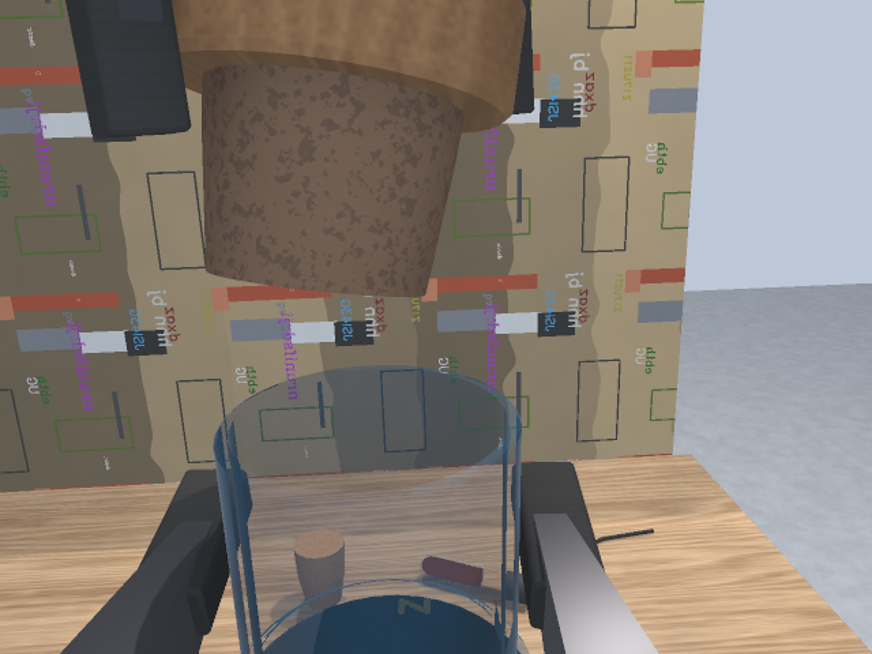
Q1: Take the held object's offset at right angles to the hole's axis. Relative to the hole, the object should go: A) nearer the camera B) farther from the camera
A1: A
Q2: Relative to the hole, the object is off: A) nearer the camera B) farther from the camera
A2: B
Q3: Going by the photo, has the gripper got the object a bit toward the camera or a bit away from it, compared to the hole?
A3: A bit away from the camera, 14.9 mm.
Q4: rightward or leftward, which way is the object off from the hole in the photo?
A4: leftward
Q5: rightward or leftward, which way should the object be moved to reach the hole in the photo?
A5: rightward
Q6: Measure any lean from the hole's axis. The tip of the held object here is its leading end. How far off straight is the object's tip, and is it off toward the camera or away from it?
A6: 10°, toward the camera
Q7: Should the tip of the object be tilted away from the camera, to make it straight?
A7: Yes
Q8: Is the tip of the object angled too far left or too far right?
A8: Too far left
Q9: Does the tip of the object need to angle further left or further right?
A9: Further right
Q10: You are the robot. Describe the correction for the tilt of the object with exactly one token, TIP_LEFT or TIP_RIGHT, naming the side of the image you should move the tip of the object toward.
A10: TIP_RIGHT
